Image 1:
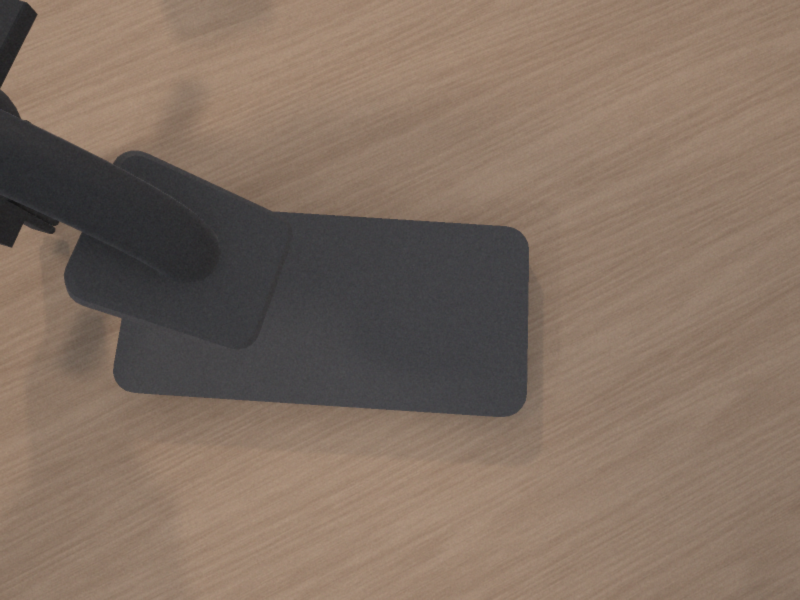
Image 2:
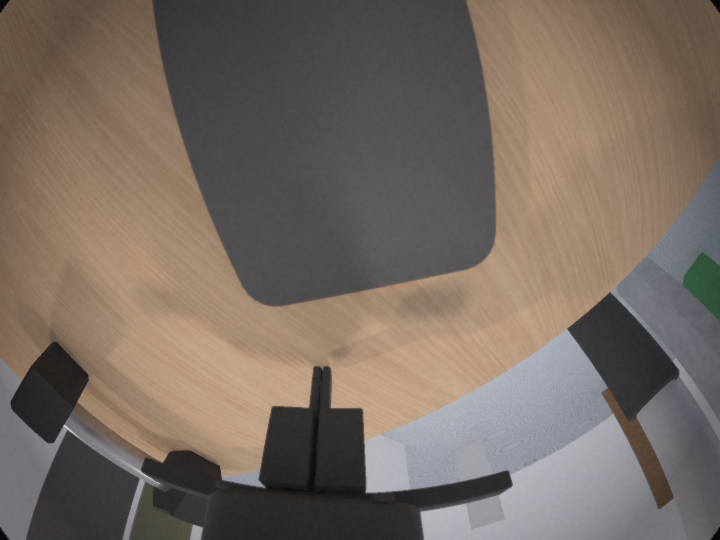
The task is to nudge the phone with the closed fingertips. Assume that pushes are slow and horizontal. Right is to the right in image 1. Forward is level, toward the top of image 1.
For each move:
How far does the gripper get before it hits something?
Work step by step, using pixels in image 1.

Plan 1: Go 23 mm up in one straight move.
Path of the gripper's tip: (44, 223) to (2, 200)
Height above the table: 4 mm to 27 mm
Nothing is in the way.
Answer: All the way
